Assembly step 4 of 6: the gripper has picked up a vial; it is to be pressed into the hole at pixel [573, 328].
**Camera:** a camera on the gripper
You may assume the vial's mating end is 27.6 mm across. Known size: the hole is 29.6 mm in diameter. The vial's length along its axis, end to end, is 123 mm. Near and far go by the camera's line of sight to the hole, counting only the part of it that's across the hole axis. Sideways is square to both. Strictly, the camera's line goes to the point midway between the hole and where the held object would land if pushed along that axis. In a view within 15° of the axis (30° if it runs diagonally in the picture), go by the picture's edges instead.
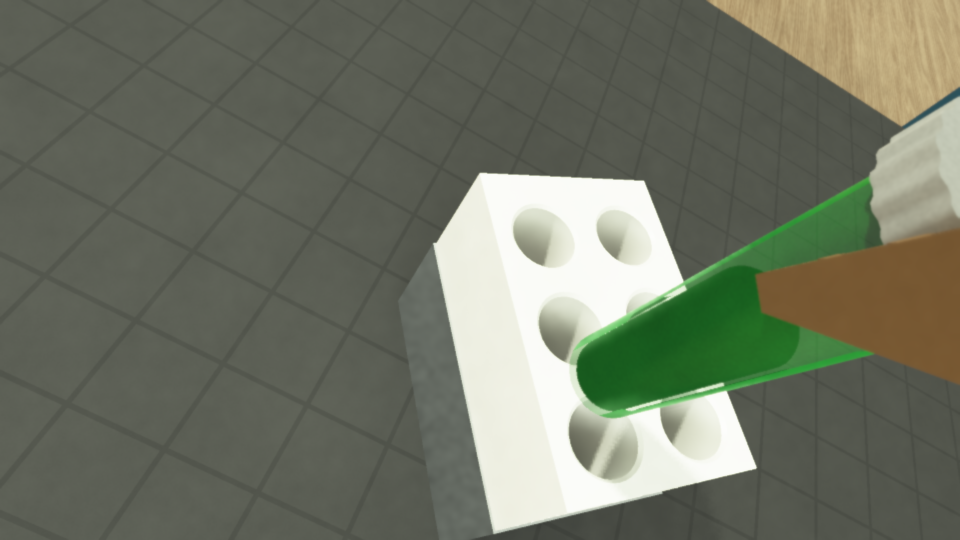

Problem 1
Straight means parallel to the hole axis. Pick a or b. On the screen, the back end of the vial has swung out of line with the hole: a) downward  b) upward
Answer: a
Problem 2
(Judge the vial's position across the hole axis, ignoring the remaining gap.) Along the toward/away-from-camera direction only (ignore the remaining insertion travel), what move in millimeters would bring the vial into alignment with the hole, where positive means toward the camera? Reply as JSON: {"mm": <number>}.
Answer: {"mm": -25}
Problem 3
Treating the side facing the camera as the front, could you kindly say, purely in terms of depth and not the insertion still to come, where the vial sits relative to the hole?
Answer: In front of it
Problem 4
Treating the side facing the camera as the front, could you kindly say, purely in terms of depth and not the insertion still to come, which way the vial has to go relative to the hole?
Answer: Toward the back
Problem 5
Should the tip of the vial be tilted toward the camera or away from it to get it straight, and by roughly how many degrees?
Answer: Toward the camera, 8.9°
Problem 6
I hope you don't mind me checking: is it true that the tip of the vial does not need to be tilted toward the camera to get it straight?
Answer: No
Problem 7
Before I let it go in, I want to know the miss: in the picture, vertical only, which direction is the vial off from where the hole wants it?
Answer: Down
